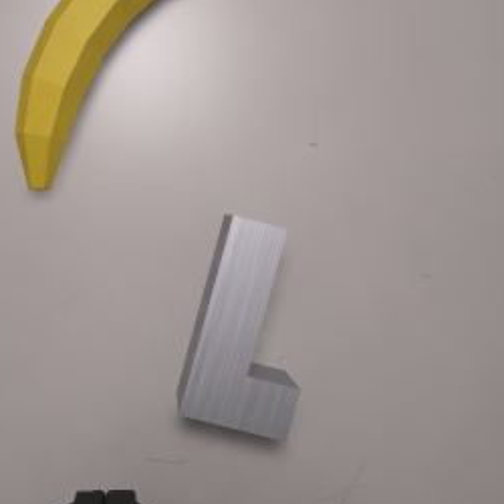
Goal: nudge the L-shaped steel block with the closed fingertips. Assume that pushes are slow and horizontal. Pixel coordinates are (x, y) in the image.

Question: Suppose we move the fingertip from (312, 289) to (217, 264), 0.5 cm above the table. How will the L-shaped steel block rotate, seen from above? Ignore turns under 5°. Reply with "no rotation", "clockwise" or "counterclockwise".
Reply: counterclockwise
